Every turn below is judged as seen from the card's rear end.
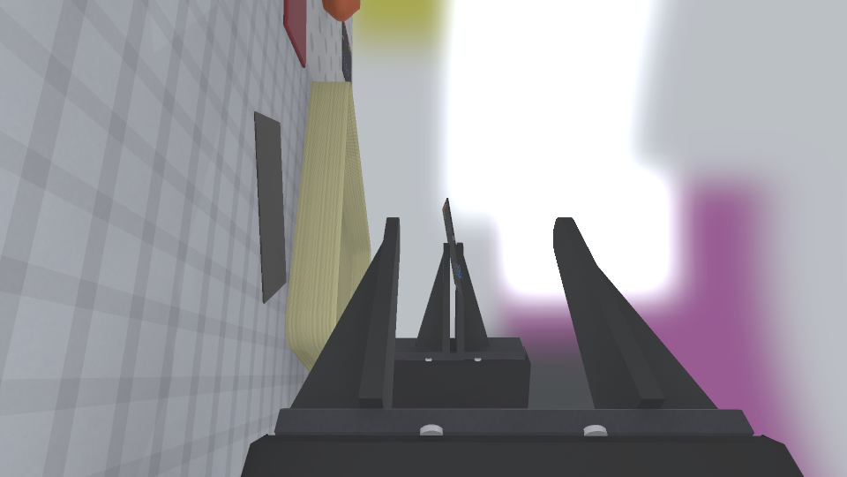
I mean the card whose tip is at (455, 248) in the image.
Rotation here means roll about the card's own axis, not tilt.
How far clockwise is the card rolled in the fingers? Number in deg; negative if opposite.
9
